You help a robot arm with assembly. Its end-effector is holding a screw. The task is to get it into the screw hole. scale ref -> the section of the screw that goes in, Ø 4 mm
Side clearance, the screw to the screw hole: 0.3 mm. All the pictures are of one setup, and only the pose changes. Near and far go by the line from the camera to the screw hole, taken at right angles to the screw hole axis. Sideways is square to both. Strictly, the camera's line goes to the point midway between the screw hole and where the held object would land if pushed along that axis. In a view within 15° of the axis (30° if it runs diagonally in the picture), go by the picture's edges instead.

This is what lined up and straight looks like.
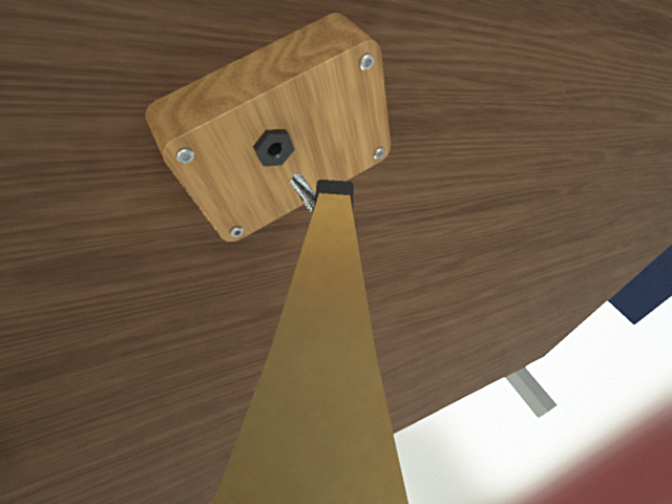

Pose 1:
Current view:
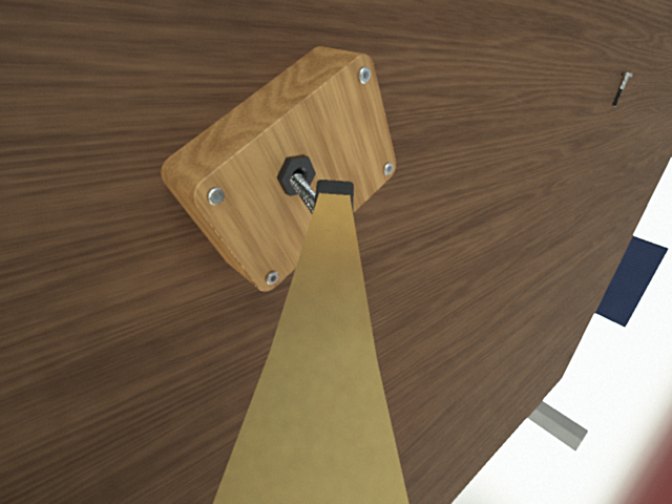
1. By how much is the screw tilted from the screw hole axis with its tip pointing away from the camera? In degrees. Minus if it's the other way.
0
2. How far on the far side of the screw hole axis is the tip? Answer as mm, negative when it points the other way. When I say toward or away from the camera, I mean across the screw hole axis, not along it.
-4.0
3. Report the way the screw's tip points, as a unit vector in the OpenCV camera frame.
[-0.48, -0.70, 0.54]
